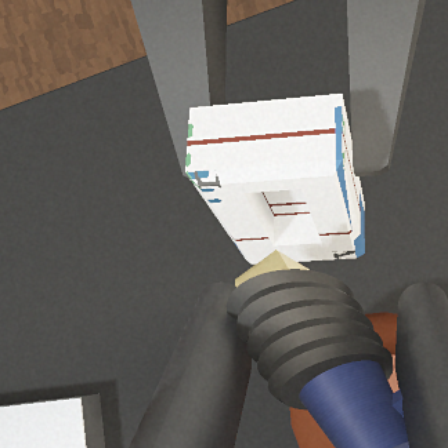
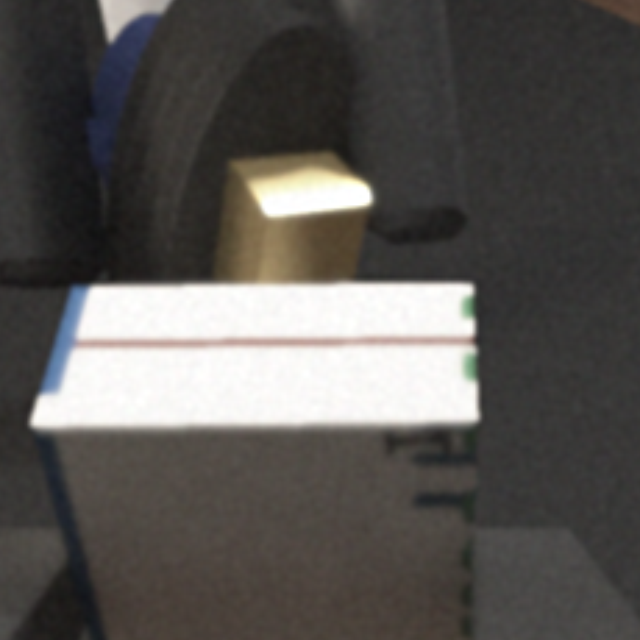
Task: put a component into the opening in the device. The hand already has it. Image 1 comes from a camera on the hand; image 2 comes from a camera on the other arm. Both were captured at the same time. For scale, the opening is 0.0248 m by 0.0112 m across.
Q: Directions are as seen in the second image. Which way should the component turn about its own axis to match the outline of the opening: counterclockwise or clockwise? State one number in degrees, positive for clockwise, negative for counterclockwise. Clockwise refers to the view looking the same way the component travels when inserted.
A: +14
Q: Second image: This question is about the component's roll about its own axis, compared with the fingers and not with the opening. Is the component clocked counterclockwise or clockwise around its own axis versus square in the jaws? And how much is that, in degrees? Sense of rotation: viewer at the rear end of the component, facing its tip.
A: 23° counterclockwise
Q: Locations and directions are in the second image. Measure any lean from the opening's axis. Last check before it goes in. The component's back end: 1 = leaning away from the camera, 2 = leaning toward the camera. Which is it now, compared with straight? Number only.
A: 1
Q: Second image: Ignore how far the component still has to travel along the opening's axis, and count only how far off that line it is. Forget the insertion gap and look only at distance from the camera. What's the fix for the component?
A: Move it away from the camera.
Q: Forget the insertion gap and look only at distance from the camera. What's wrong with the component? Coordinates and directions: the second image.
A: Too close to the camera.
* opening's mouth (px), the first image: (285, 220)
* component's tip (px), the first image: (280, 277)
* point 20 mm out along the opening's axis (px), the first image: (283, 310)
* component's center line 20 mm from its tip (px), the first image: (329, 360)
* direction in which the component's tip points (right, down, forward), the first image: [-0.49, -0.82, 0.30]
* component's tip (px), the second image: (301, 314)
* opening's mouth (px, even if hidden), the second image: (286, 436)
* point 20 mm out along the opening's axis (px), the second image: (302, 282)
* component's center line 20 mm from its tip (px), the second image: (216, 203)
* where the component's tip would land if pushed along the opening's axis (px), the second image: (290, 423)
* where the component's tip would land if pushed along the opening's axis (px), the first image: (282, 216)
